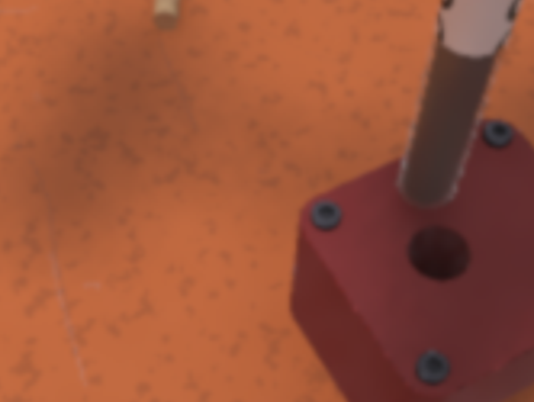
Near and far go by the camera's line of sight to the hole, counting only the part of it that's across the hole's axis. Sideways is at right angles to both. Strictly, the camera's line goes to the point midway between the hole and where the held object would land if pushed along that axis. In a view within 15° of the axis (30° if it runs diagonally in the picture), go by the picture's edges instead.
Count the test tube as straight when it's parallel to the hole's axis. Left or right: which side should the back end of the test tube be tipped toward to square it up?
Right
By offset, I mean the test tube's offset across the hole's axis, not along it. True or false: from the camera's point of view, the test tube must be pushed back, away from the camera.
False
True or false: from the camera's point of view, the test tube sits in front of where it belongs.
False
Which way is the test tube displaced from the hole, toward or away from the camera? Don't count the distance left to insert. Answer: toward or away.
away
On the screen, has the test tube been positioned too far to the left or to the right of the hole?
It has been positioned too far to the left.
